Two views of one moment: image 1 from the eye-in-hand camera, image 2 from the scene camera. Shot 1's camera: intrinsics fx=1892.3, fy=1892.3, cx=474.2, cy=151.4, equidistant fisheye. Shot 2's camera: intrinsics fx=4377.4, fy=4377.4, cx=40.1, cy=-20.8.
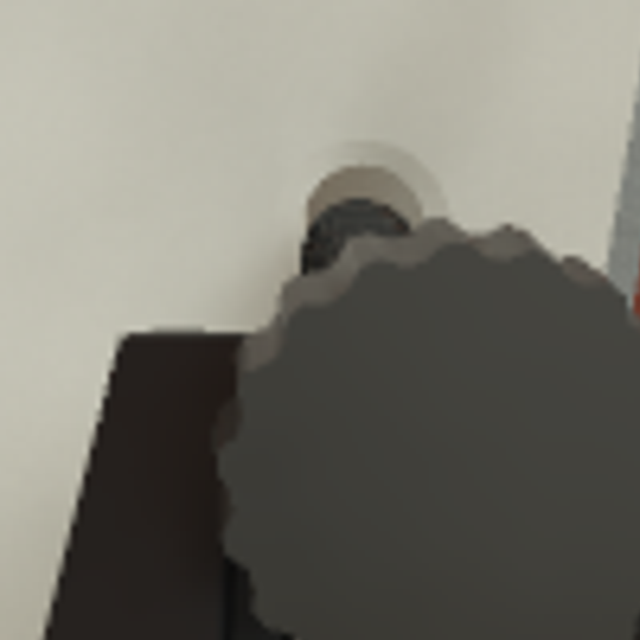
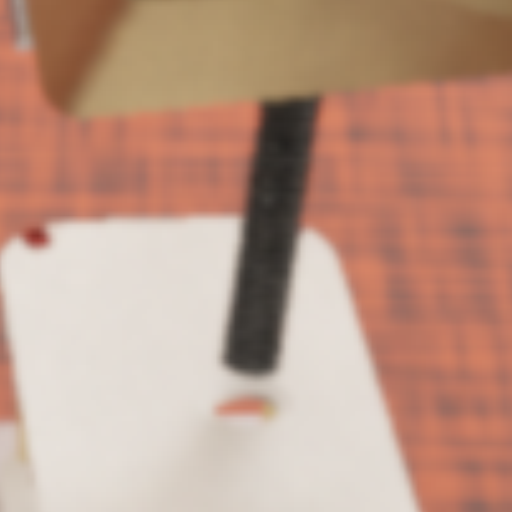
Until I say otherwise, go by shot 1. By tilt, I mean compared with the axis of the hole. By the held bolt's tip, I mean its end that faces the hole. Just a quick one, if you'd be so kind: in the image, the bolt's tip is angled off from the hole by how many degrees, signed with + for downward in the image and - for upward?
+4°
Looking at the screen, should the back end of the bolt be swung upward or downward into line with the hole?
downward
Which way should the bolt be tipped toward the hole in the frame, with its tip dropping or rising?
rising
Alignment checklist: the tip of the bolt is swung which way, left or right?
left
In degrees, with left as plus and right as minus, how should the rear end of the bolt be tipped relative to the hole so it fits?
+8°
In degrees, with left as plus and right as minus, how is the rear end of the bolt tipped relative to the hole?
-8°
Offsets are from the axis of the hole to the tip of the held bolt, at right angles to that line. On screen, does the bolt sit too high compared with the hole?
No
